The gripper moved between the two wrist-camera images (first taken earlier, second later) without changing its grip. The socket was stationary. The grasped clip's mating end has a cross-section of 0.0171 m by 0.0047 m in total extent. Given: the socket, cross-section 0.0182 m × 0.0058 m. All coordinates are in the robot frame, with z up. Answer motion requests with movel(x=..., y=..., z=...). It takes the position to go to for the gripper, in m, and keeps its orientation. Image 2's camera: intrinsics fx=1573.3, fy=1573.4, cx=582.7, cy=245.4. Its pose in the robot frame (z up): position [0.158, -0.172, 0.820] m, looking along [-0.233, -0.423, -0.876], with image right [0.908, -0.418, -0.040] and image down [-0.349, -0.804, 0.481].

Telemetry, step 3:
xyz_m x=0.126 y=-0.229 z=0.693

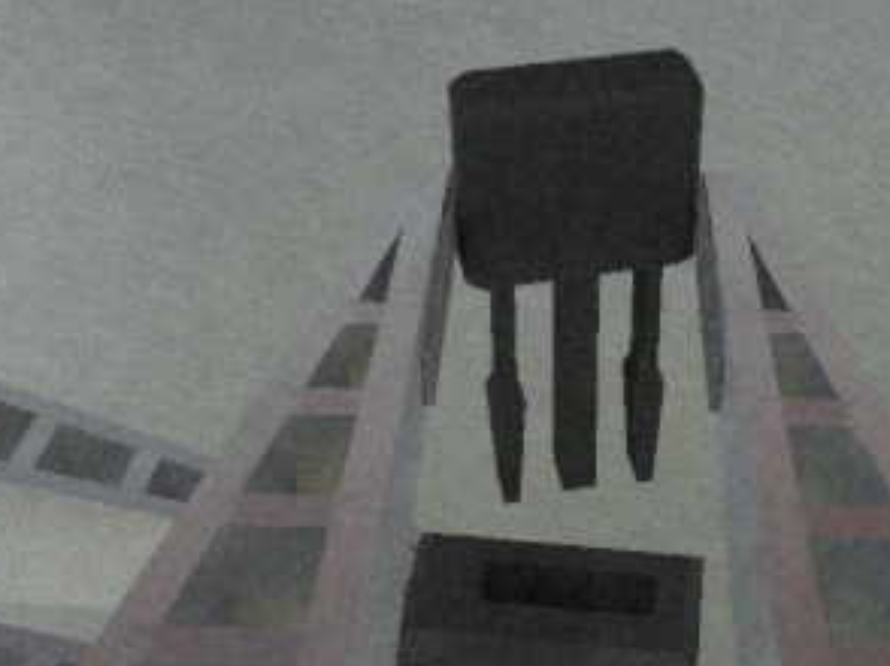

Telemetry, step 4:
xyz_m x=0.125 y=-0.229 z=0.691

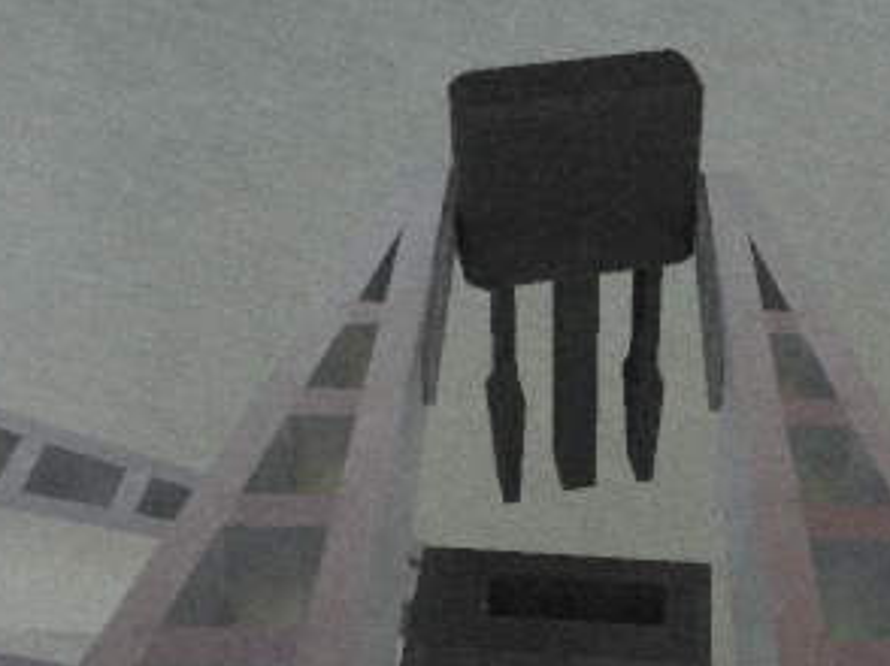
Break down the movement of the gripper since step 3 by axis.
x=-0.001 y=0.000 z=-0.002
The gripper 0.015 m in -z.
movel(x=0.125, y=-0.229, z=0.676)
